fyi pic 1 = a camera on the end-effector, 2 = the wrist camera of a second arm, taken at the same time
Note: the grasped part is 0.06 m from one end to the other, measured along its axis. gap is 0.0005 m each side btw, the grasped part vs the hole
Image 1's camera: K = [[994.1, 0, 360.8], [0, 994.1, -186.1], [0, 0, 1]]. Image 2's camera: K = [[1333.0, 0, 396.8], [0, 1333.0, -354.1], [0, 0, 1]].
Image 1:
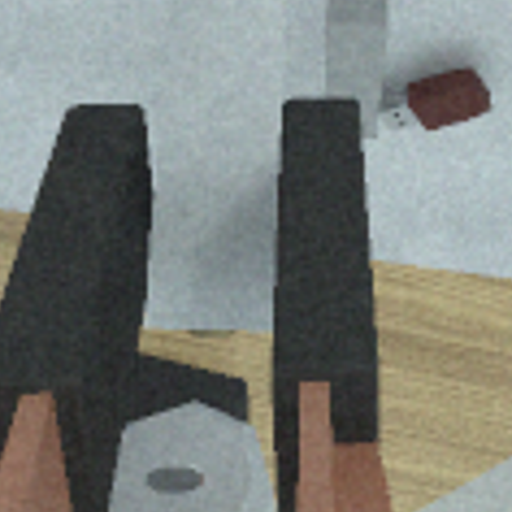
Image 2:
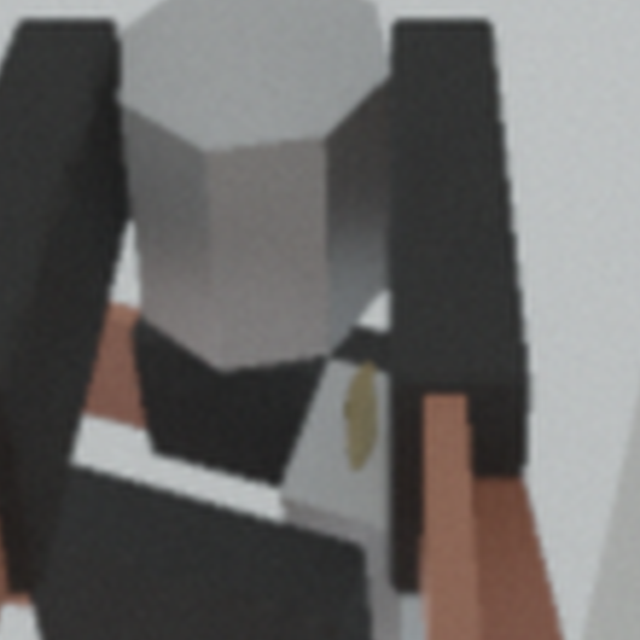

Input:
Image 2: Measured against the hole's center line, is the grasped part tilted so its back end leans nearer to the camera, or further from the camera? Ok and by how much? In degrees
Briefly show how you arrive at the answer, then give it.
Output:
Tip at (359, 390)
30 mm back along its center line: (371, 553)
If it were straight, that would be at (362, 579)
The difference has a component of 24.9 px further from the camera
At about 8.95 px/mm, that's 24.9 / 8.95 = 2.8 mm
Its back end leans asin(2.8 / 30) = 5° that way, so its tip points nearer to the camera
Answer: Further, 5 deg

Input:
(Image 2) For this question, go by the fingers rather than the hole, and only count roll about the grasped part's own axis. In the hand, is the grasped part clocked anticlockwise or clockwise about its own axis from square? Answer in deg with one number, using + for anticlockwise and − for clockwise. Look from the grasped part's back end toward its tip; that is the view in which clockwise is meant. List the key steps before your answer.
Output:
Across its tip, its midline runs from (348, 386) to (371, 393)
Square in the fingers, that would run from (348, 386) to (371, 393)
So it's rolled about 0°
Answer: 0

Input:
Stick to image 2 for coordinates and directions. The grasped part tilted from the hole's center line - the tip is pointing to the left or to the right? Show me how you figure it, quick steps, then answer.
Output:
Tip at (359, 390)
30 mm back along its center line: (371, 553)
If it were straight, that would be at (362, 579)
The difference has a component of 10.1 px to the right
At about 8.81 px/mm, that's 10.1 / 8.81 = 1.1 mm
Its back end leans asin(1.1 / 30) = 2° that way, so its tip points to the left
Answer: Left

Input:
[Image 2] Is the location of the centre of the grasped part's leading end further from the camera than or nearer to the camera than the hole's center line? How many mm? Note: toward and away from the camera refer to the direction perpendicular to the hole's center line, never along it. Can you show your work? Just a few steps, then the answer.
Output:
Image 2: tip at (359, 390), hole at (267, 281)
Image 1: tip at (211, 330), hole at (173, 478)
Let g be the gap along the axis, d the offset away from image 2's camera, and s the offset to the right in image 2
s ≈ 8.9 mm
In image 2 it looks 11.1 mm out along the axis: 0.67 g - 0.74 d + 0.03 s = 11.1
In image 1 it looks 7.2 mm across the axis (right is positive): 0.8 d + 0.6 s = 7.2
Solving: g = 18.7 mm, d = 2.3 mm
Answer: Further, 2.3 mm

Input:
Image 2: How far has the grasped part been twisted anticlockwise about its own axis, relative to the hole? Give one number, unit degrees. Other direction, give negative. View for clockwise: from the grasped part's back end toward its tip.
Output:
5
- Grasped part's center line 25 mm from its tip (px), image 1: (219, 188)
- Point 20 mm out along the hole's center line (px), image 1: (160, 378)
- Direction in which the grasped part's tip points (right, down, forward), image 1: [-0.10, 0.90, 0.42]
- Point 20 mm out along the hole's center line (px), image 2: (274, 426)
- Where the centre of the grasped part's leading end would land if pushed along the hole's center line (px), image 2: (357, 255)
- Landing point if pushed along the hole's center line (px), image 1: (220, 422)
